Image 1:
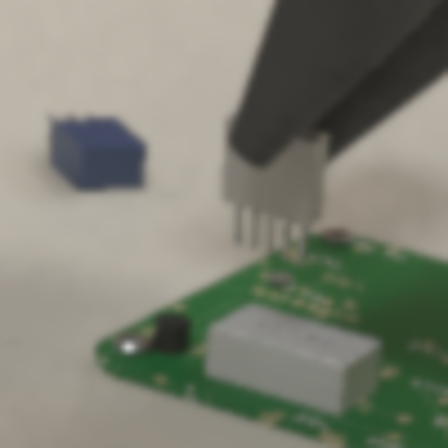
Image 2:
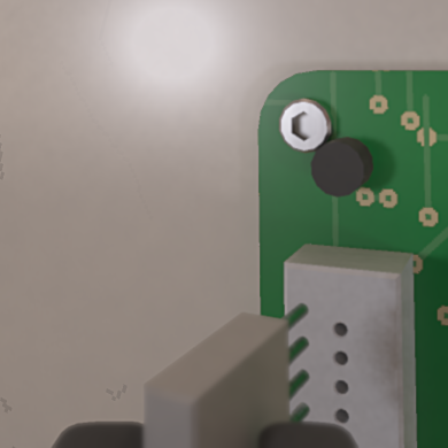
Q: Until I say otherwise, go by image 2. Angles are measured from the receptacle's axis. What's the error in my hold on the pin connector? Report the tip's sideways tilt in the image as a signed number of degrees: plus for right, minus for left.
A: 6°
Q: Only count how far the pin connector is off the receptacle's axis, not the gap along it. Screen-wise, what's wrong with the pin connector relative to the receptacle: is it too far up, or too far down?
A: It's too far up on the screen.
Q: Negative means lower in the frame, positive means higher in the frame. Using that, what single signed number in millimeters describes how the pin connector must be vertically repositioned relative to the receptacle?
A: -5.1 mm
